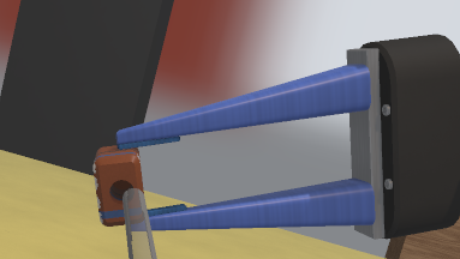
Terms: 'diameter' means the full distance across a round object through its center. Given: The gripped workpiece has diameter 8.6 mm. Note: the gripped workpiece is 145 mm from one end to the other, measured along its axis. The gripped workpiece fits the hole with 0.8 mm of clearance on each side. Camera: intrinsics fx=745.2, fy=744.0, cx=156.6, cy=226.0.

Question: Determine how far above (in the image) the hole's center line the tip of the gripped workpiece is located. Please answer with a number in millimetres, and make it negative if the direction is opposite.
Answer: 1.5
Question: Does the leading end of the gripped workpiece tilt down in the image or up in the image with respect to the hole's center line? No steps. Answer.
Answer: Up
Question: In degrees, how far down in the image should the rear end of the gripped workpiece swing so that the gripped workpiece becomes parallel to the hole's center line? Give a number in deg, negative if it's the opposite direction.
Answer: -5
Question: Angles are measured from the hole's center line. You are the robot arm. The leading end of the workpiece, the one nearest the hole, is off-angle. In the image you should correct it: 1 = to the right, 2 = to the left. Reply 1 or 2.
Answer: 1
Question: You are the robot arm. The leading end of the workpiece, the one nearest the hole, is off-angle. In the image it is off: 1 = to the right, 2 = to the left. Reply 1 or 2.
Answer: 2
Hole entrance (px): [121, 192]
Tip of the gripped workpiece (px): [133, 198]
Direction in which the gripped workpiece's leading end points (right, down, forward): [-0.08, -0.34, 0.94]
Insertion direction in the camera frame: [-0.04, -0.25, 0.97]
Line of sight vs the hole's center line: 12°
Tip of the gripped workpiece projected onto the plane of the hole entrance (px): [133, 188]
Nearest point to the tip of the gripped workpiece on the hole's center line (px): [121, 202]
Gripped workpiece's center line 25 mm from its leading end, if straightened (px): [134, 214]
